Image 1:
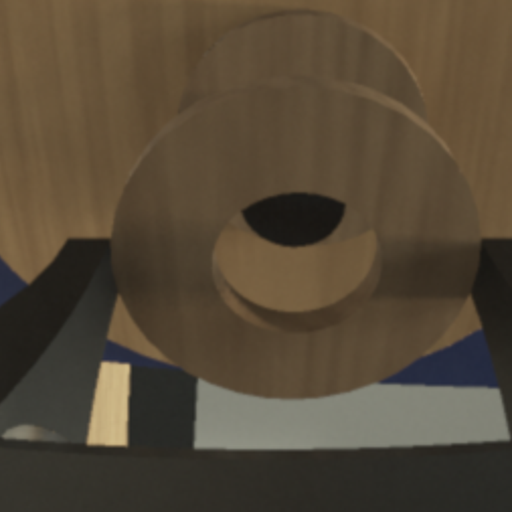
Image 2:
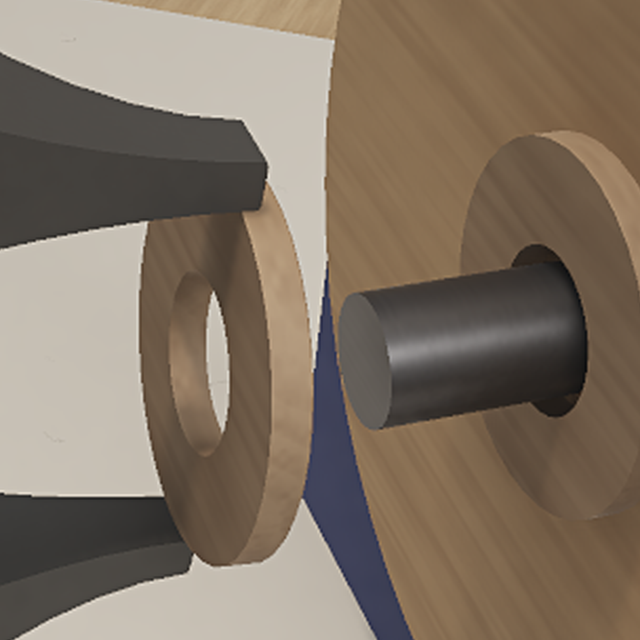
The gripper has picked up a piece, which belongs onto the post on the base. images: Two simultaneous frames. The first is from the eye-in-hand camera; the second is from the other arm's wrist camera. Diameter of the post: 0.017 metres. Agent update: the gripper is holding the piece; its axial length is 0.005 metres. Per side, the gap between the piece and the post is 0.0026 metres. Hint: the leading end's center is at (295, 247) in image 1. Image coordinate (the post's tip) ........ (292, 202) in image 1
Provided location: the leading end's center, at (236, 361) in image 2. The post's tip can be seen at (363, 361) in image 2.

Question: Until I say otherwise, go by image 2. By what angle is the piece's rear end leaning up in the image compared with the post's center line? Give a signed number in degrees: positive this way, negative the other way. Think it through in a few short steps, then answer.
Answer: Leading end at (236, 361)
10 mm back along its center line: (156, 366)
If it were straight, that would be at (156, 374)
The difference has a component of 7.6 px up in the image
At about 8.49 px/mm, that's 7.6 / 8.49 = 0.9 mm
Its rear end leans asin(0.9 / 10) = 5° that way, so its leading end points down in the image
So: 5
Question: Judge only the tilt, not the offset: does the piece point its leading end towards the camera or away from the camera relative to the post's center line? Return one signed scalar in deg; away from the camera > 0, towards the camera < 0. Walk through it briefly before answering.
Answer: If it were straight, the piece would be seen about 73° from end-on
It's seen about 70° from end-on
Its rear end leans 73 - 70 = 3° towards the camera, so its leading end points away from the camera
So: 3
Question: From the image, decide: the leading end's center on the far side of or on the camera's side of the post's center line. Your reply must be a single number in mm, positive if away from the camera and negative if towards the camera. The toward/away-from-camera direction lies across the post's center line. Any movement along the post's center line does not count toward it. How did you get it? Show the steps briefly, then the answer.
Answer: Image 2: leading end at (236, 361), post at (363, 361)
Image 1: leading end at (295, 247), post at (292, 202)
Let g be the gap along the axis, d the offset away from image 2's camera, and s the offset downward in image 2
s ≈ -2.6 mm
In image 2 it looks 15.0 mm out along the axis: 0.93 g + 0.36 d = 15.0
In image 1 it looks 6.0 mm out along the axis: 0.5 g - 0.59 d + 0.64 s = 6.0
Solving: g = 15.9 mm, d = 0.5 mm
So: 0.5
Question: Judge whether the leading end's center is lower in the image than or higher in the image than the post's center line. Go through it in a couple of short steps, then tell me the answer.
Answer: Leading end at (236, 361), post at (363, 361)
Gap along the axis ≈ 15.9 mm
Pushed straight on, it lands at (358, 340)
Its miss has a component of 21.6 px up in the image
Scale that way ≈ 8.18 px/mm
Offset = 21.6 / 8.18 = 2.6 mm
So: higher
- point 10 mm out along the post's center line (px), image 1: (286, 236)
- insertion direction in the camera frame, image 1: [0.10, -0.54, 0.84]
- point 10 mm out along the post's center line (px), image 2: (287, 374)
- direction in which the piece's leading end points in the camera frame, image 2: [0.94, -0.10, 0.33]
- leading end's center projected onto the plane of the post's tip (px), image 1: (303, 191)
